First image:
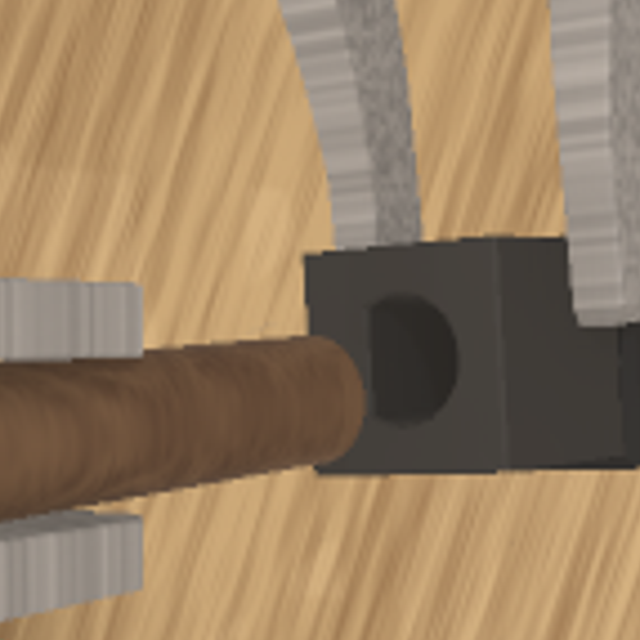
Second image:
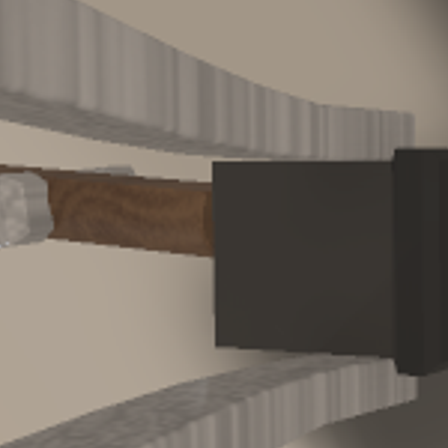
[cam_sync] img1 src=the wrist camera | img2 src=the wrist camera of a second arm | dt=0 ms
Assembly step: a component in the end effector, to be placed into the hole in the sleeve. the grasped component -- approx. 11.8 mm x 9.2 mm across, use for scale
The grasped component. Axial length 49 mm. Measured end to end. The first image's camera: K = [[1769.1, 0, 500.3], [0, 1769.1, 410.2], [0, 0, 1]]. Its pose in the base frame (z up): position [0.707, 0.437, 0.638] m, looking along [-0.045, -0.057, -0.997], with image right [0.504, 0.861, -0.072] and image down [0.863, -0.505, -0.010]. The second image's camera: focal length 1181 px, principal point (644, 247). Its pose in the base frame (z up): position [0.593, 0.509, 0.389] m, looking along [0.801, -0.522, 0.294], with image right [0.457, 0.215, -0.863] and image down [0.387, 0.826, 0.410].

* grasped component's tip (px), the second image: (233, 214)
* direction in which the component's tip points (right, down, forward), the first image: [0.54, -0.09, 0.83]
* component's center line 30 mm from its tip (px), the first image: (69, 432)
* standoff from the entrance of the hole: 0.0081 m
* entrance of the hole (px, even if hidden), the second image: (269, 249)
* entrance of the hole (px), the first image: (400, 360)
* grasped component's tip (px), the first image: (315, 399)
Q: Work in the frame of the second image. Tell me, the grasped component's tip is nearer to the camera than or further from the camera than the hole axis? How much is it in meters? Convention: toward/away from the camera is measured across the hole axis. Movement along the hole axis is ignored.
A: further, 0.0030 m
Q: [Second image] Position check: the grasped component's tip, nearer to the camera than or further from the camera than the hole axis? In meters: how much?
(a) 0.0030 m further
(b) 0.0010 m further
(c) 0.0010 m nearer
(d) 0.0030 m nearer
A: a
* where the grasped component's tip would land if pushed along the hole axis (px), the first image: (365, 395)
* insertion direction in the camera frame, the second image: [0.94, 0.02, -0.34]
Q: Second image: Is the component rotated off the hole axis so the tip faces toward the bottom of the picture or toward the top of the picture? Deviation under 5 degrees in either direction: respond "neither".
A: neither
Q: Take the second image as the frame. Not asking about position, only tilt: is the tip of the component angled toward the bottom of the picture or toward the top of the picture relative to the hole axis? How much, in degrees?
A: down, 3.8 degrees
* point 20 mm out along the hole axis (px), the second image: (142, 246)
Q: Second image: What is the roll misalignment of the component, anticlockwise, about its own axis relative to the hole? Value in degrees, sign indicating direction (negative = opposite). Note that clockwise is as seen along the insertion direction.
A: -3.8
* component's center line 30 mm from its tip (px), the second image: (62, 198)
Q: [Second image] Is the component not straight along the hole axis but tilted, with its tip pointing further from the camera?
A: no
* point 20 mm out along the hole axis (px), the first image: (271, 364)
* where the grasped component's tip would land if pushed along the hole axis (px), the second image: (285, 215)
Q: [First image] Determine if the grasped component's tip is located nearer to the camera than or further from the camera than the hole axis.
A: further
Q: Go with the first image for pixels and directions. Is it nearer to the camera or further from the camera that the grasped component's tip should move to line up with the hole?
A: nearer
